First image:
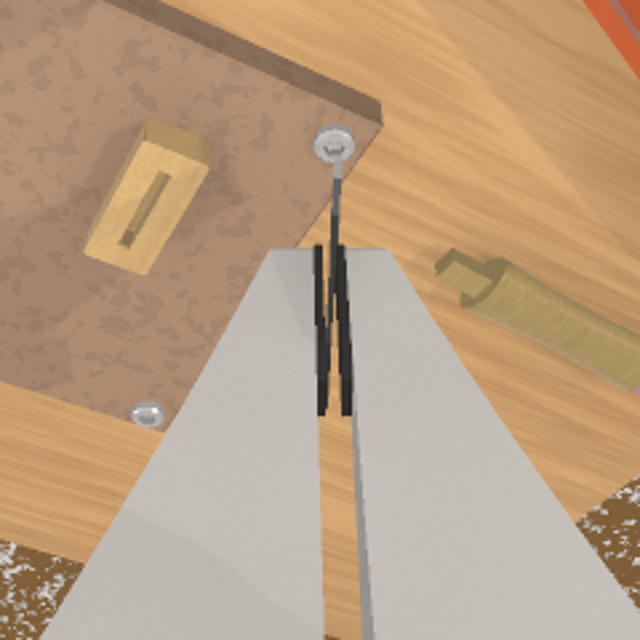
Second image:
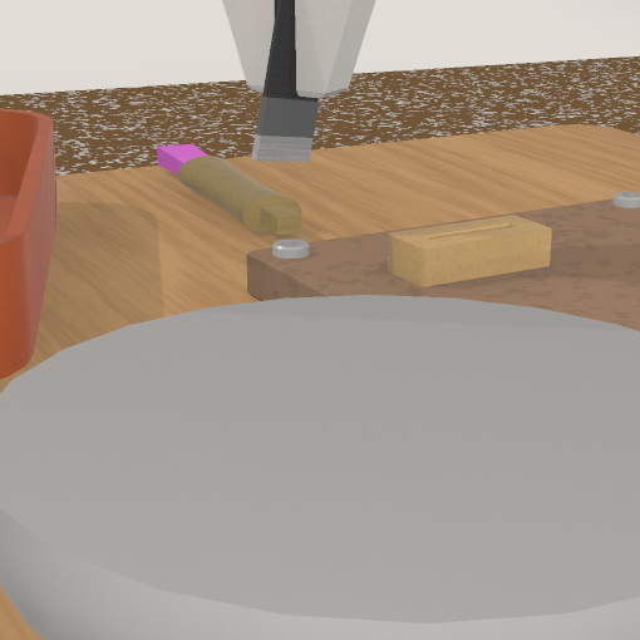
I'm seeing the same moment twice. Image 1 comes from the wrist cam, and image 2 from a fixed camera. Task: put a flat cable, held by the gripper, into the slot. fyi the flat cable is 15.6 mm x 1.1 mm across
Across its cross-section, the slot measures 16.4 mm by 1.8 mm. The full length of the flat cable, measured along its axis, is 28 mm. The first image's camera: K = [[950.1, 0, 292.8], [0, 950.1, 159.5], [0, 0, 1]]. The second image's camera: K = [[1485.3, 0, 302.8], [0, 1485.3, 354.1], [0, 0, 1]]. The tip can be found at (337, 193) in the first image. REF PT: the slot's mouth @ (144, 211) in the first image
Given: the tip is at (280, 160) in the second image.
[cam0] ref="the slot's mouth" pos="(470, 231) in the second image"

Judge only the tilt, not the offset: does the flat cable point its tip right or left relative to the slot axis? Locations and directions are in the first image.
Right
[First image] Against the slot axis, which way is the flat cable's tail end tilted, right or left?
Left
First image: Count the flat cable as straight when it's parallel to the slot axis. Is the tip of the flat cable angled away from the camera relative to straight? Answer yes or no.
no
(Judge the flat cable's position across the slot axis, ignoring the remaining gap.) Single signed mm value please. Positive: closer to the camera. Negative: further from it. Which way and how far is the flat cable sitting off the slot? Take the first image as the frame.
14.9
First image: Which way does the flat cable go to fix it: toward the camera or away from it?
Away from the camera, 14.9 mm.
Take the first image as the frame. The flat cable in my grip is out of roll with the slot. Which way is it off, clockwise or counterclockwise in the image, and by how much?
Counterclockwise, by 27.8°.
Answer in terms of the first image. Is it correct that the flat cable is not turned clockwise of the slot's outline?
Yes
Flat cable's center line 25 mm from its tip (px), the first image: (327, 355)
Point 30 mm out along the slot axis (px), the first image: (114, 364)
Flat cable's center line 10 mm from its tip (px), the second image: (291, 99)
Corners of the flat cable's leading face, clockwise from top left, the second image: (251, 159), (303, 160), (309, 161), (256, 160)
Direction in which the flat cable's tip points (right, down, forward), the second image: [-0.17, 0.96, 0.21]
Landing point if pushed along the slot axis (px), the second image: (281, 222)
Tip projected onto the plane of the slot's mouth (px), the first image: (334, 148)
